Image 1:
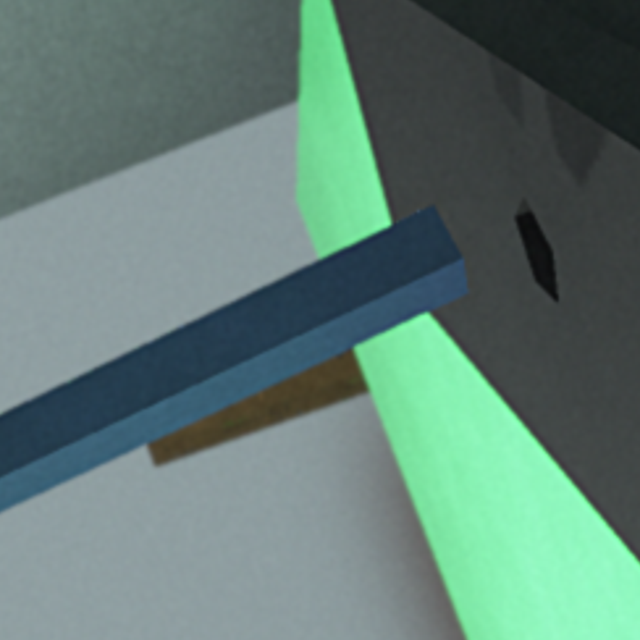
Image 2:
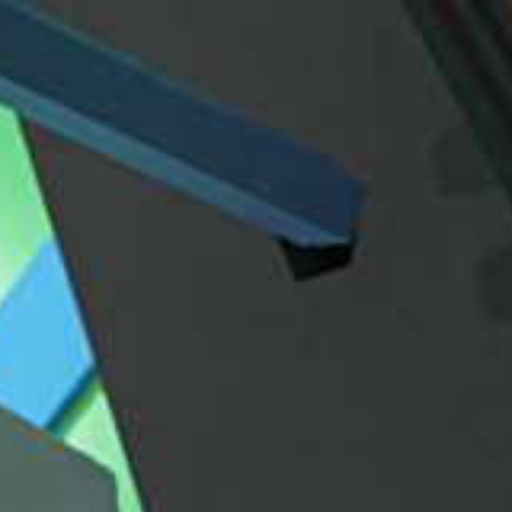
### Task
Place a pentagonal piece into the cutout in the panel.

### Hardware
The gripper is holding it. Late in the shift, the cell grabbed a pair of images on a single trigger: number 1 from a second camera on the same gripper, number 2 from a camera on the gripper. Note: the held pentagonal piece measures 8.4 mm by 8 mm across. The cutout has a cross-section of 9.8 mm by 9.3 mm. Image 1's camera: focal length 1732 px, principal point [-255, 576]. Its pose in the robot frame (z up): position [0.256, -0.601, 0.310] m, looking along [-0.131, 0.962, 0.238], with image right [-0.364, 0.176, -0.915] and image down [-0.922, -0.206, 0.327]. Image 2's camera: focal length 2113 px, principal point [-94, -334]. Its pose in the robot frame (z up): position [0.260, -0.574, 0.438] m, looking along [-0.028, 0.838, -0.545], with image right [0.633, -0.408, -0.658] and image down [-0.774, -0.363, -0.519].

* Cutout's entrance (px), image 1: [537, 250]
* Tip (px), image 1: [445, 245]
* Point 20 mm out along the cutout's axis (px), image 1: [305, 334]
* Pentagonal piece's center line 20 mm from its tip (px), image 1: [221, 353]
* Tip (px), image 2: [328, 205]
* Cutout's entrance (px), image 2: [319, 234]
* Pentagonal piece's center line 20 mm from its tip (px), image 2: [190, 137]
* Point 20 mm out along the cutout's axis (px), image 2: [196, 151]
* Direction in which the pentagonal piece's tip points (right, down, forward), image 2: [0.71, 0.43, 0.56]
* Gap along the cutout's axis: 7.7 mm
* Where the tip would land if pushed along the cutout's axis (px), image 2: [374, 236]
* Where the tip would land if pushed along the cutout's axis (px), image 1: [539, 211]

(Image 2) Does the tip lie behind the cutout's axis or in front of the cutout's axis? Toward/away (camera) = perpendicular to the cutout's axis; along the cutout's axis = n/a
In front

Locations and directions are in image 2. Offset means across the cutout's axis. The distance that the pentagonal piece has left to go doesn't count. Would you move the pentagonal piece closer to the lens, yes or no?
No

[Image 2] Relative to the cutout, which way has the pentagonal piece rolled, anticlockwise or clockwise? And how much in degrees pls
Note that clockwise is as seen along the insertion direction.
14° clockwise

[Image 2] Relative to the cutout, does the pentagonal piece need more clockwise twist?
No.

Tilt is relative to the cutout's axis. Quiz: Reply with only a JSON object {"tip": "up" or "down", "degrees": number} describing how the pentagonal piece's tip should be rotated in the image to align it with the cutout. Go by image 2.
{"tip": "down", "degrees": 6}

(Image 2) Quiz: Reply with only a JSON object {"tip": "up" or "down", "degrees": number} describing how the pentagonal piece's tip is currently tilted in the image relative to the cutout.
{"tip": "up", "degrees": 6}

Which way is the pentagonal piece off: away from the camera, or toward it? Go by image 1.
toward

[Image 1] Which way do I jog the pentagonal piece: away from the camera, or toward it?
away
